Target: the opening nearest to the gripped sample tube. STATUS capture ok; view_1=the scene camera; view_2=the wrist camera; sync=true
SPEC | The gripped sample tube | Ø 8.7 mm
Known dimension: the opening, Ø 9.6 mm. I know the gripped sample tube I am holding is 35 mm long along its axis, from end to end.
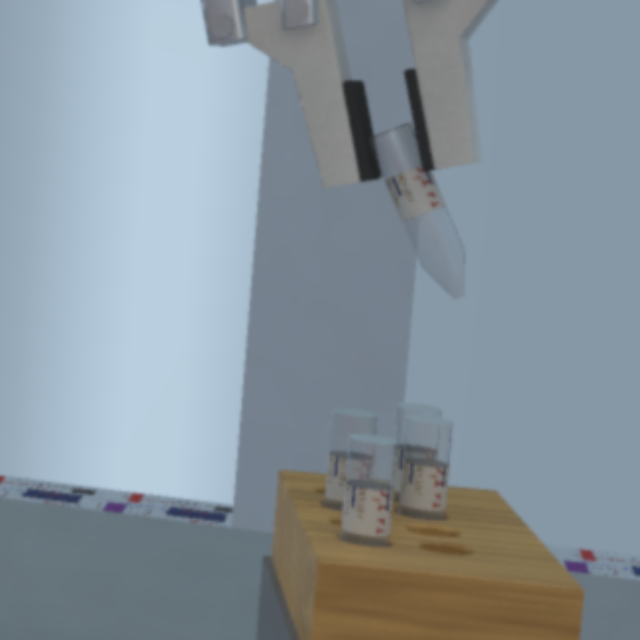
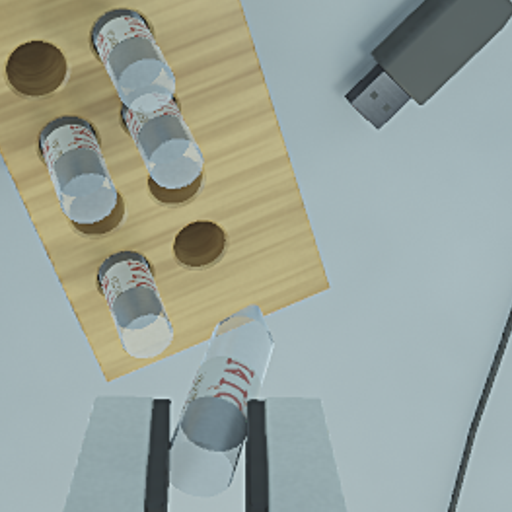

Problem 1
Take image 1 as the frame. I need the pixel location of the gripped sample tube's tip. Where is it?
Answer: (459, 297)
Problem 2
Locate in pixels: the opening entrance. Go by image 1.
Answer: (432, 530)
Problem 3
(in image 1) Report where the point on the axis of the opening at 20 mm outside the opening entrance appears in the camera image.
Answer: (441, 427)
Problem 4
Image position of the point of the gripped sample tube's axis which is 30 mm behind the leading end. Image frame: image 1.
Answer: (397, 152)
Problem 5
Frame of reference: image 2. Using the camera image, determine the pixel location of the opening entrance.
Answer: (176, 181)
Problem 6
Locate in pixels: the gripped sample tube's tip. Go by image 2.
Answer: (253, 310)
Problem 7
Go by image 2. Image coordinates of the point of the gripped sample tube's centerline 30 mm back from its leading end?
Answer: (206, 445)
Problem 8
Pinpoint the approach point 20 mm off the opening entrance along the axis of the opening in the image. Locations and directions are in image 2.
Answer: (204, 239)
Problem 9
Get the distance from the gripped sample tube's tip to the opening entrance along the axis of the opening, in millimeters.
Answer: 45.1 mm
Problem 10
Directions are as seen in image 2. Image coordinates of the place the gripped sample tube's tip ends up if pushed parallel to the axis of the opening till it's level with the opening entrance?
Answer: (181, 167)
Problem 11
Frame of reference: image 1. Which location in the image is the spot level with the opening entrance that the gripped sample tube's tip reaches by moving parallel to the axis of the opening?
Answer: (440, 528)
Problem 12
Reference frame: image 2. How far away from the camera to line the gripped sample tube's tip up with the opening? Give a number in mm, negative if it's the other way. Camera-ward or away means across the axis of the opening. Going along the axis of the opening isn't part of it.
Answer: 2.0
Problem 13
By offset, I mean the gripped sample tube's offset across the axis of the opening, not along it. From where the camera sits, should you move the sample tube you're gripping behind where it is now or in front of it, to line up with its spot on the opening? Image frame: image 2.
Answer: Behind
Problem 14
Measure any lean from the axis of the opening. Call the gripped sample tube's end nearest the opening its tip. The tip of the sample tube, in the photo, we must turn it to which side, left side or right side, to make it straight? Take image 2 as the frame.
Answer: left
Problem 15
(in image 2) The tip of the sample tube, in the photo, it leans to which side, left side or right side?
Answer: right
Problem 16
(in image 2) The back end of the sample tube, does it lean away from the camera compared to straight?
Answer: No
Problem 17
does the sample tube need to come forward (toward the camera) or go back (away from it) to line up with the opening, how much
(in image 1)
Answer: forward, 2.3 mm
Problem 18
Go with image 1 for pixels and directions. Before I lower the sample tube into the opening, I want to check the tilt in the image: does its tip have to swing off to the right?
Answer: No
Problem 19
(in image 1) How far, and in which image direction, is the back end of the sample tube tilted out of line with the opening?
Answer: 27° to the left
